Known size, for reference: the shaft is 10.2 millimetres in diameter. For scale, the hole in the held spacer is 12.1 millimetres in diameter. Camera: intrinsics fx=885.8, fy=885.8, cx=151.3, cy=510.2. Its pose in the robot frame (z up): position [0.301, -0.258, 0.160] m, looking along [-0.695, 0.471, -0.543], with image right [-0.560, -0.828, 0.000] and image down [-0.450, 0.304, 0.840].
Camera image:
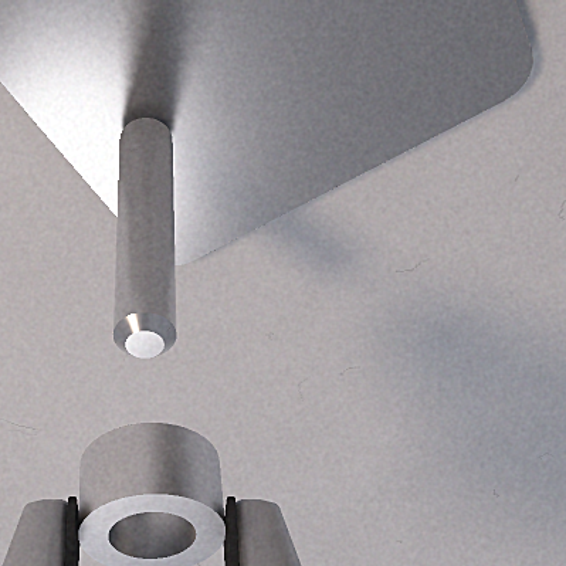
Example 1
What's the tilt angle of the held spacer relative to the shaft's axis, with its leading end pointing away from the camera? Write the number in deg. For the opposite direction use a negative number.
1.0
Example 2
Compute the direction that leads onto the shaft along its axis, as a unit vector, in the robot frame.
[0.00, 0.00, -1.00]
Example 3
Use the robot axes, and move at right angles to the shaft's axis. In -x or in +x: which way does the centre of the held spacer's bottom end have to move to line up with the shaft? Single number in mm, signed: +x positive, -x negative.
0.6
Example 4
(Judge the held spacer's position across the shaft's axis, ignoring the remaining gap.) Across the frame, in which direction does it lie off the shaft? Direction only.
right
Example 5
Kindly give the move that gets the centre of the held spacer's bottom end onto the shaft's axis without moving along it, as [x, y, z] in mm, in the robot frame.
[0.6, 0.5, 0.0]
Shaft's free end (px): (144,344)
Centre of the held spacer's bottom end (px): (149,465)
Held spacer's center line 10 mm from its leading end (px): (151,523)
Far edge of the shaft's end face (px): (144,358)
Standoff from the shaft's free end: 23.5 mm
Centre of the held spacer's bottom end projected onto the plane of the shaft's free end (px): (149,345)
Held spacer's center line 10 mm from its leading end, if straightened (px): (149,524)
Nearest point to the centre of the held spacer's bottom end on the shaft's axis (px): (144,464)
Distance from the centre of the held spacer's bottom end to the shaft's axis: 0.8 mm
